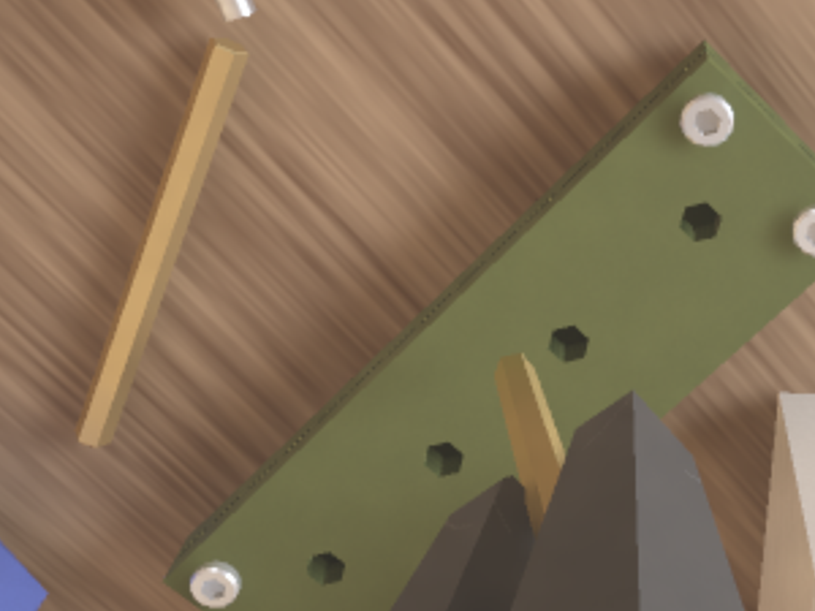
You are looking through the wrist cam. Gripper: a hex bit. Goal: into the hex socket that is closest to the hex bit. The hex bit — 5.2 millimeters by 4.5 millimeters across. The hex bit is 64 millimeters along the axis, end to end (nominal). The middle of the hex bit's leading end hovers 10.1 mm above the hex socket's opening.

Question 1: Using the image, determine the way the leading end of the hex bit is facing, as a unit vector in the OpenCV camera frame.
[-0.23, -0.20, 0.95]

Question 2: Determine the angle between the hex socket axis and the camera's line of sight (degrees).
24.4 deg

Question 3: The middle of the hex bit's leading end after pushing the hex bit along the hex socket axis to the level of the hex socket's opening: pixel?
(520, 339)

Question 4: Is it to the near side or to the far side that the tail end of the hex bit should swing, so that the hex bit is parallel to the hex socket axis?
Far side

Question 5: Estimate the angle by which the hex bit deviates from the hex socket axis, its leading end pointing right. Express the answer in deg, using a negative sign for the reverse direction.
-8.1

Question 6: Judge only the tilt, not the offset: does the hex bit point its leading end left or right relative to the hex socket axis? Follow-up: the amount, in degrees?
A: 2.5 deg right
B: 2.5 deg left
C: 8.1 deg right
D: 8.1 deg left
D

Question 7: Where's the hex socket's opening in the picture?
(568, 344)

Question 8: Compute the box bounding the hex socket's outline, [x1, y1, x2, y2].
[548, 325, 588, 362]

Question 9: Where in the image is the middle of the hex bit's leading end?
(513, 370)

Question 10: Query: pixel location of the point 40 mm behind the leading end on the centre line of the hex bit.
(545, 476)
